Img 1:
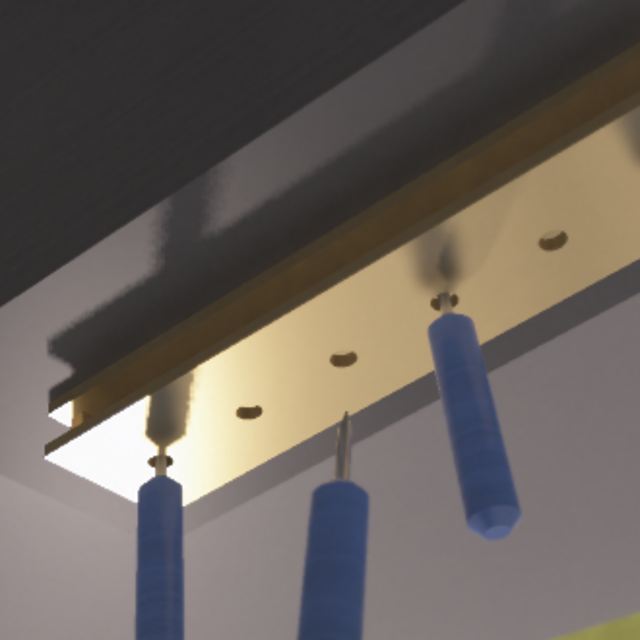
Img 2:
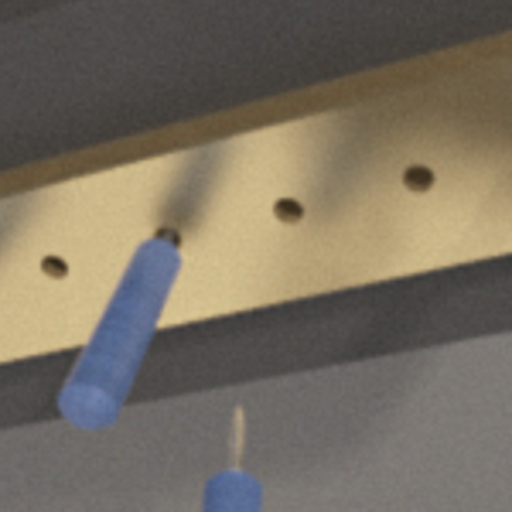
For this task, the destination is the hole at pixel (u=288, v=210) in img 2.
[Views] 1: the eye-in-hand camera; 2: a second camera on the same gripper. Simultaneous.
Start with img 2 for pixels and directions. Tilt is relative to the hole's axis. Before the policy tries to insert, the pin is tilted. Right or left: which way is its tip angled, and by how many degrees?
Left, 9 degrees
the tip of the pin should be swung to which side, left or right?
right
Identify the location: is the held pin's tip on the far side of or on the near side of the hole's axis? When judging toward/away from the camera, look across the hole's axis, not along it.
Far side
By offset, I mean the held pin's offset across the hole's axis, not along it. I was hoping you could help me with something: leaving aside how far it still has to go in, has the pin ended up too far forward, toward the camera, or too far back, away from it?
back
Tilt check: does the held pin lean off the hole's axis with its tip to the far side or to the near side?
Near side
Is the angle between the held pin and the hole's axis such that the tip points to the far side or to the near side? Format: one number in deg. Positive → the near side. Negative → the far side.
5
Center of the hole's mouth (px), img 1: (343, 358)
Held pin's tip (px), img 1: (346, 411)
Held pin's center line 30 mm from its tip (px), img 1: (332, 606)
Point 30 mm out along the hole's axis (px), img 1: (365, 518)
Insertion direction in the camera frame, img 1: [-0.16, -0.71, 0.69]
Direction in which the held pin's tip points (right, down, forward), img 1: [0.00, -0.65, 0.76]
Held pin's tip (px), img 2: (239, 405)
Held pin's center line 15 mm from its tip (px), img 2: (233, 491)
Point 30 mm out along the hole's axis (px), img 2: (251, 329)
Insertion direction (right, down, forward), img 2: [0.14, -0.54, 0.83]
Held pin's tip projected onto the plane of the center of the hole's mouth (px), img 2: (268, 308)
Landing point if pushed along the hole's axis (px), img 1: (329, 285)
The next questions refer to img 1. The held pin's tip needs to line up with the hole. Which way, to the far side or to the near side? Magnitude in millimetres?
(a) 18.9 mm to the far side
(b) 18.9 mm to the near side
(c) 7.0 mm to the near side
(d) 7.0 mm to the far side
a
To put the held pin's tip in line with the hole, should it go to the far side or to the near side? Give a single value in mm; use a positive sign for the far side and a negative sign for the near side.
18.9
